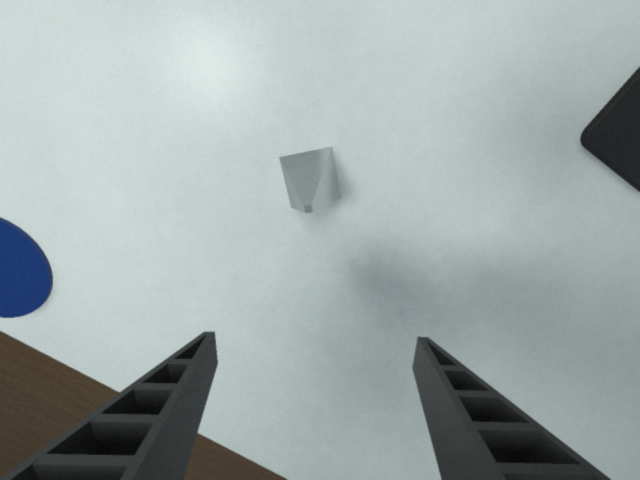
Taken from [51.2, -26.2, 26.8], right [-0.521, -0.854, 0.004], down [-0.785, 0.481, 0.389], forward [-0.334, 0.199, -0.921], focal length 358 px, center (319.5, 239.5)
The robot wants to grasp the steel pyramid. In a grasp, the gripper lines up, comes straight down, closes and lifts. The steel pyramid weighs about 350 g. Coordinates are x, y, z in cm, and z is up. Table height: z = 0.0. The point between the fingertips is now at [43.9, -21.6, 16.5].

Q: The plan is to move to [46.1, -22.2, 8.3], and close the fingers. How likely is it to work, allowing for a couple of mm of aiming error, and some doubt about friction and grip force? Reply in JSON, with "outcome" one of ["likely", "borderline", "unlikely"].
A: {"outcome": "unlikely"}

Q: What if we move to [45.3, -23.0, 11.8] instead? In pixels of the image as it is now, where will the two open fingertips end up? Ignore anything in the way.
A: [248, 244] and [403, 249]

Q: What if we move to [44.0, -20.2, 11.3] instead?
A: [220, 287] and [363, 291]

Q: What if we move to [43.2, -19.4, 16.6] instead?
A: [179, 386] and [369, 390]

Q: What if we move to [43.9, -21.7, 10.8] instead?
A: [248, 270] and [389, 274]
